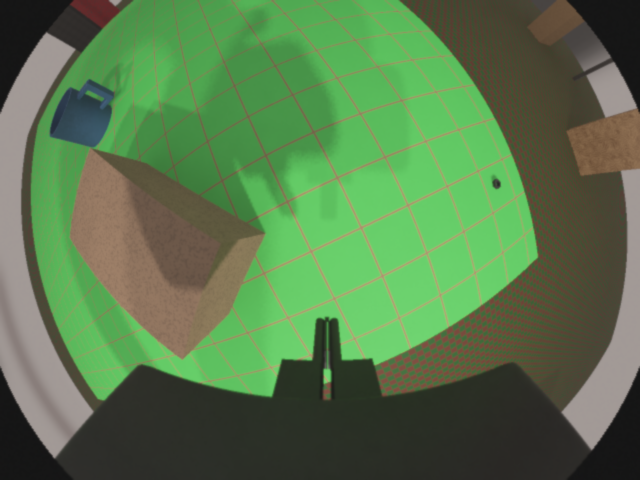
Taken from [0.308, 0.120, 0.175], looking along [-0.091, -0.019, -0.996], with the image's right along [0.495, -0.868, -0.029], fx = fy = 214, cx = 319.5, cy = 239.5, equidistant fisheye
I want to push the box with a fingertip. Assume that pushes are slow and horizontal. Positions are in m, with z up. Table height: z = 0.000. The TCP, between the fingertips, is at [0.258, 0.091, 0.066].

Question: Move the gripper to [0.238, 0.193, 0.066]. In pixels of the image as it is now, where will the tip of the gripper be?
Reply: [170, 261]

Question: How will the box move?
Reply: It slides along with almost no turn.
